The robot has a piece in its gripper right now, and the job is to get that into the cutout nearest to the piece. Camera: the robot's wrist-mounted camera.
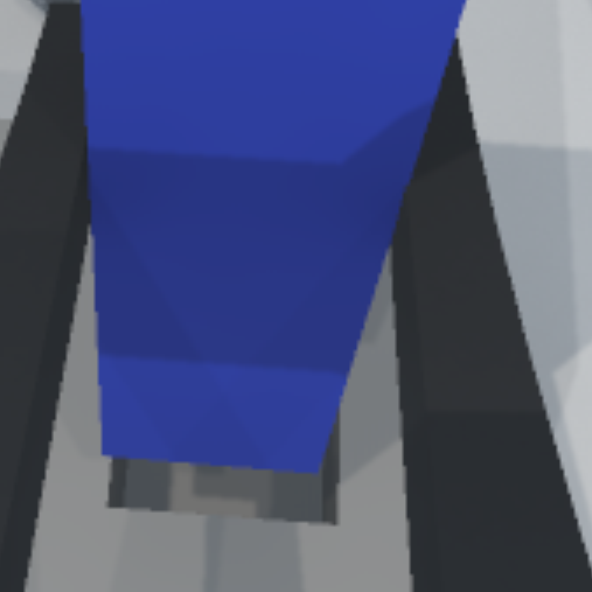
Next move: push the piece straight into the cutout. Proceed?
Not yet. Tilt the piece's rear end 2 degrees to the left and 4 degrees toward the bottom of the picture, pivoting on its leading end. Shift the piece 1 mm to the right. Then push it straight in.

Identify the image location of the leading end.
[216, 360]

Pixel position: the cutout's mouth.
[228, 399]

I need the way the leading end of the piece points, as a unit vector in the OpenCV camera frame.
[-0.02, 0.58, 0.81]

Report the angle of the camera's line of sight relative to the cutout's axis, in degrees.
15

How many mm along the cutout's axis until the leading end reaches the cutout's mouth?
Can't tell exactly when looking along the axis: roughly 0 to 20 mm. A side view would settle it.

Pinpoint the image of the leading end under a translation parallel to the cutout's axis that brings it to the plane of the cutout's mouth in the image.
[215, 392]

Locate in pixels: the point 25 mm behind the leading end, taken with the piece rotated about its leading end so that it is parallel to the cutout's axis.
[218, 280]

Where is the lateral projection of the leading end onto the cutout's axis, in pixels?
[230, 367]
